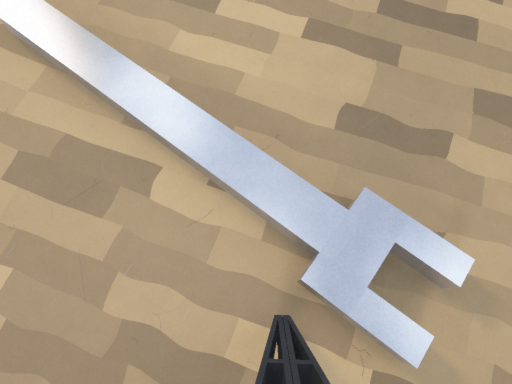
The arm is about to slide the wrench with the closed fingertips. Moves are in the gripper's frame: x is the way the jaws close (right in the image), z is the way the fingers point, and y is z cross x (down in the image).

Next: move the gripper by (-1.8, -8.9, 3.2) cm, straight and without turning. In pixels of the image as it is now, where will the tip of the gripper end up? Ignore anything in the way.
(244, 91)

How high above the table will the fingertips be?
1.6 cm

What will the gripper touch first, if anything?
The wrench

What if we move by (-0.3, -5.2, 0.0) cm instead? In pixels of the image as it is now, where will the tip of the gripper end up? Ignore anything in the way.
(280, 187)
